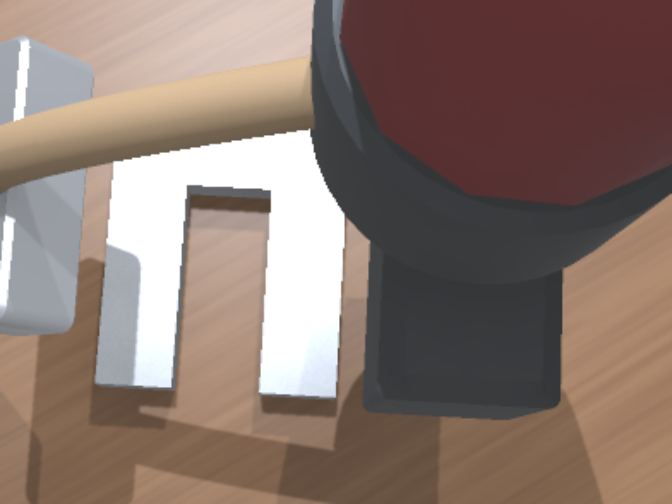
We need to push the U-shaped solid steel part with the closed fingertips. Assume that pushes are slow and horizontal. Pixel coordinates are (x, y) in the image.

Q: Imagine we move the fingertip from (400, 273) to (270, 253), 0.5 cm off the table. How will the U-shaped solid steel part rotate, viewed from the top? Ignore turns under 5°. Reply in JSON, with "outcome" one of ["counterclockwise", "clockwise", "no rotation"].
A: {"outcome": "no rotation"}
